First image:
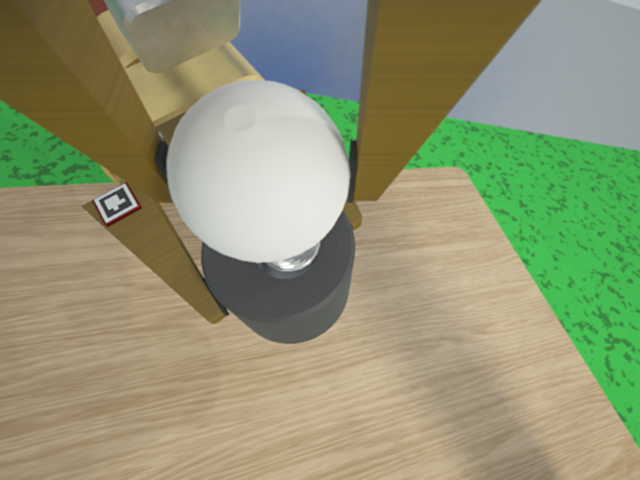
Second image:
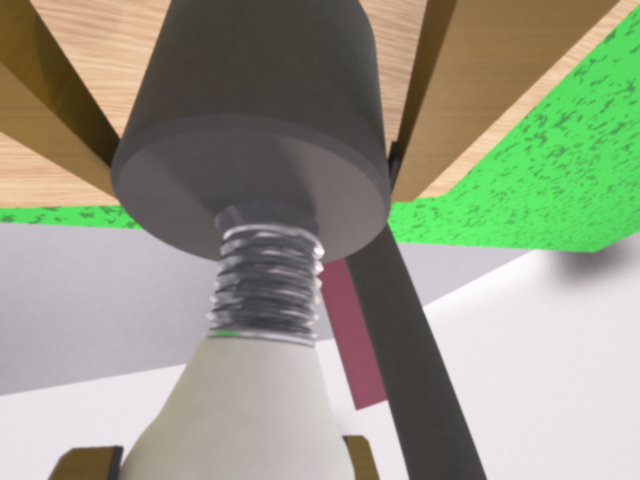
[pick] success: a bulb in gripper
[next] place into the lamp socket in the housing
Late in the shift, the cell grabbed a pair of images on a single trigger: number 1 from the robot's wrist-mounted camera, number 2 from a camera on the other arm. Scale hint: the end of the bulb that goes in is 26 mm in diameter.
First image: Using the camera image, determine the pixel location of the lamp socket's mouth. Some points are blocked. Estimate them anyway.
(286, 248)

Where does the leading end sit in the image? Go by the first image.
(289, 242)

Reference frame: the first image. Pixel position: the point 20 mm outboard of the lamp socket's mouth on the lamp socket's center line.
(280, 227)

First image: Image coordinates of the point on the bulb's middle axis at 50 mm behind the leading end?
(266, 184)

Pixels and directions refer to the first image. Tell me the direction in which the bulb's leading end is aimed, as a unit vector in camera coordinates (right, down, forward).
[0.02, 0.33, 0.94]

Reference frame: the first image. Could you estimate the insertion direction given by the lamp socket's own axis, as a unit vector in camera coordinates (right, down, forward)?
[0.01, 0.42, 0.91]

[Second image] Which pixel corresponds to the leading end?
(274, 241)

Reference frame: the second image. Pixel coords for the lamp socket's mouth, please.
(268, 229)

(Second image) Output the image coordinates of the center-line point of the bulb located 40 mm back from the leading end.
(250, 415)

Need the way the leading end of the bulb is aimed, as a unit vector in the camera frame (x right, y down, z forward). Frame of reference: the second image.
[0.06, -0.92, 0.39]

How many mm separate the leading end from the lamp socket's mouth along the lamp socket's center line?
3.6 mm

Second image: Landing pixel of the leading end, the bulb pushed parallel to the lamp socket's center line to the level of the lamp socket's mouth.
(275, 229)

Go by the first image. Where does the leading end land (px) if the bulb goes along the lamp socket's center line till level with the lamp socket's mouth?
(290, 246)

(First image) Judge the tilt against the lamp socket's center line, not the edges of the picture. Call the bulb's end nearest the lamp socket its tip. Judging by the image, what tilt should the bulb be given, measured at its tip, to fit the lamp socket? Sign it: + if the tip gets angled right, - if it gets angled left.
-2.2°

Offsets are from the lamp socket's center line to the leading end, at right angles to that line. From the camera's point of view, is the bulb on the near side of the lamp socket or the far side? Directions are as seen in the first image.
The far side.

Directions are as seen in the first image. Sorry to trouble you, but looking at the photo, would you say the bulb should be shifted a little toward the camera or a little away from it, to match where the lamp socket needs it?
toward

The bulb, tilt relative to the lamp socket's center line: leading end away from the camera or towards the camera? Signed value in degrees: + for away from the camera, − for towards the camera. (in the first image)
5.0
